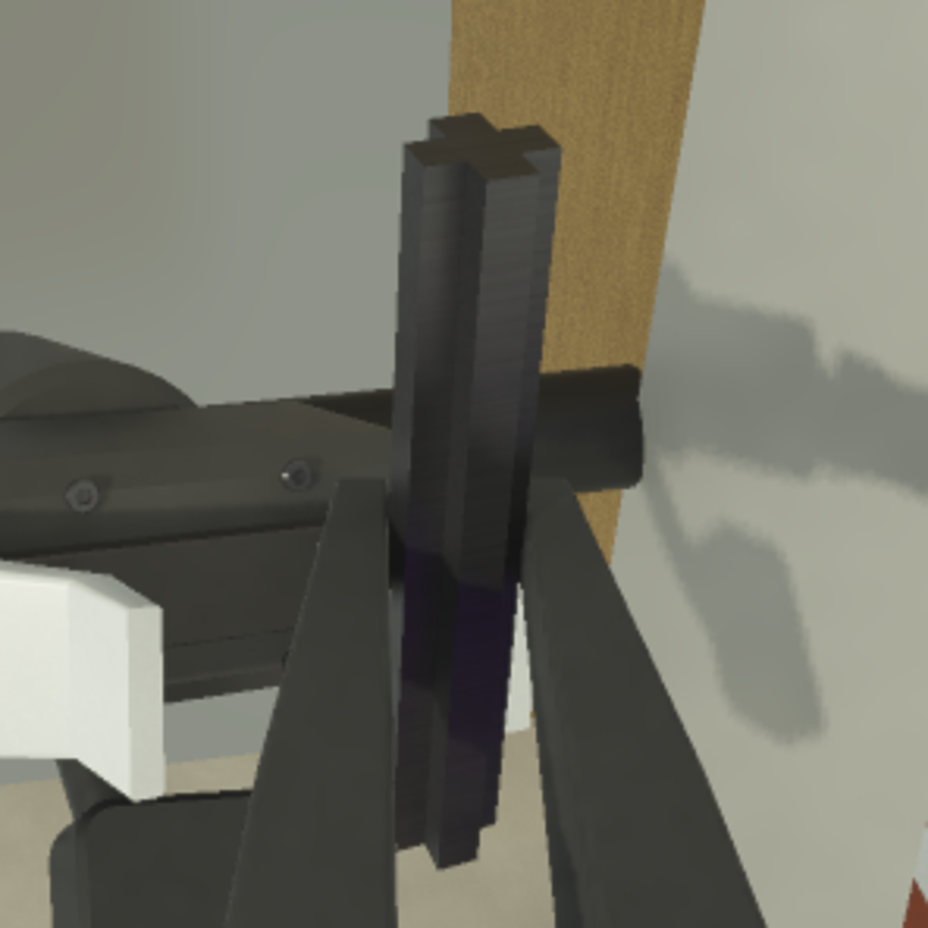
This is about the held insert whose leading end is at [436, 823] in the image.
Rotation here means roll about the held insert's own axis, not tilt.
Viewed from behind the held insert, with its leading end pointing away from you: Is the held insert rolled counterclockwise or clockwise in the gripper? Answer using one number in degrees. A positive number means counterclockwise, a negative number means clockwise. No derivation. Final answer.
20.1
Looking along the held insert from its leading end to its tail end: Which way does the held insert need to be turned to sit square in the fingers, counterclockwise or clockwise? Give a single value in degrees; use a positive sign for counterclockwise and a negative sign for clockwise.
20.1
